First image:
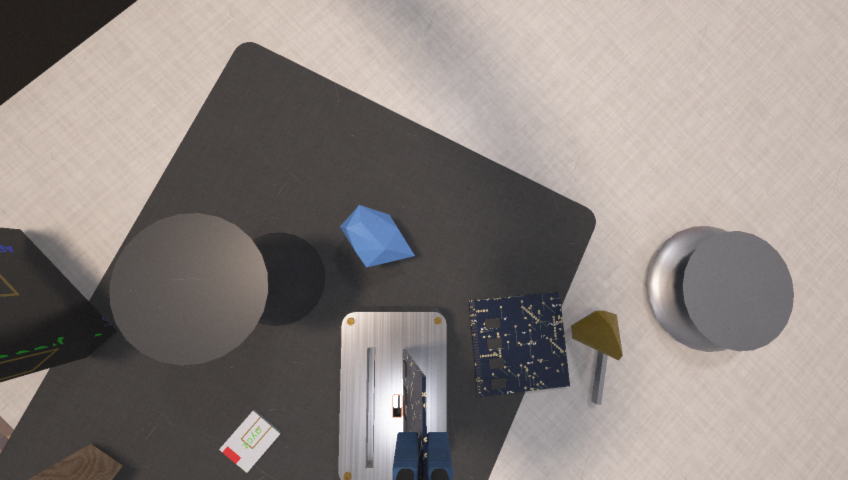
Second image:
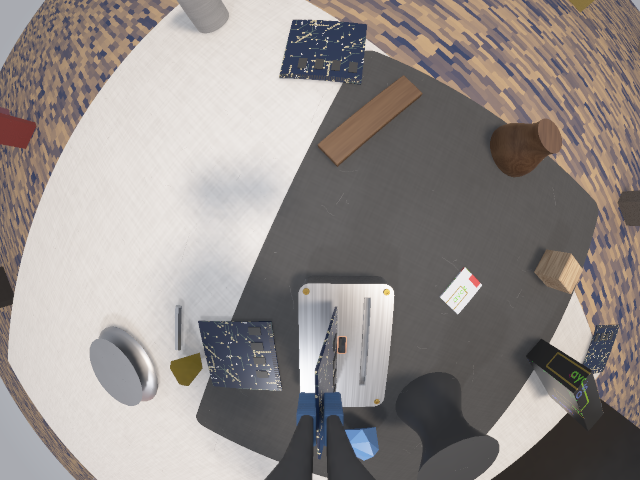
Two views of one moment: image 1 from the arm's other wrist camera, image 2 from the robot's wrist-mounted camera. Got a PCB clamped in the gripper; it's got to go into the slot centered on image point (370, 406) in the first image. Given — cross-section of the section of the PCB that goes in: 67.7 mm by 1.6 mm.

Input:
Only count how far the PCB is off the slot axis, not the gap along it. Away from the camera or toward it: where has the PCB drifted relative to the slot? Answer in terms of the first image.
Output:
Toward it
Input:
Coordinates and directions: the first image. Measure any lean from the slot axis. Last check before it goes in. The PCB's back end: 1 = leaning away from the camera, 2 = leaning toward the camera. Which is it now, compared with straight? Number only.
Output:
2
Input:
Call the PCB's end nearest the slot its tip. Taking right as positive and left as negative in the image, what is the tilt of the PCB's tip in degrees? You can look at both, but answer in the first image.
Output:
-6°
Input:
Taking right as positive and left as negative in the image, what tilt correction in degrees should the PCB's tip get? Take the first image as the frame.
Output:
6°
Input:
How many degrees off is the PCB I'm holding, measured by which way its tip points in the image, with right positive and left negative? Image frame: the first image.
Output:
-6°
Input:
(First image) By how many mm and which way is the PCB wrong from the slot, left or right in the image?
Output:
20 mm right
